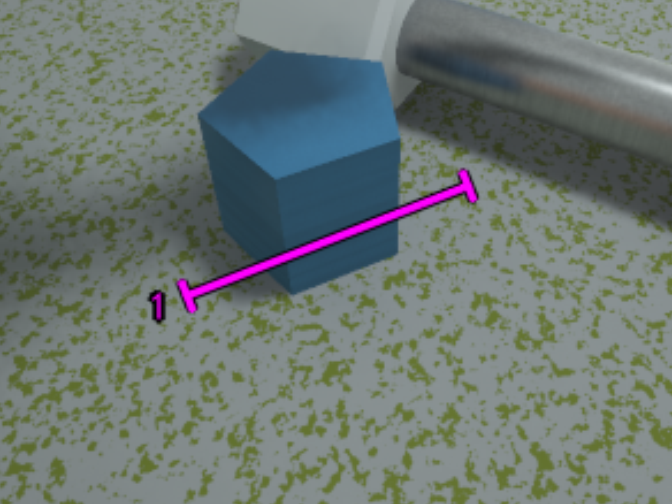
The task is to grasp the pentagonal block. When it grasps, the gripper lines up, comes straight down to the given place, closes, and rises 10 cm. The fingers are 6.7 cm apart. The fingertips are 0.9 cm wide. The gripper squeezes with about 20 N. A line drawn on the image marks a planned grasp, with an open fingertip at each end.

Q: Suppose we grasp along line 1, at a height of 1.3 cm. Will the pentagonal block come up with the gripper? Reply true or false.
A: true
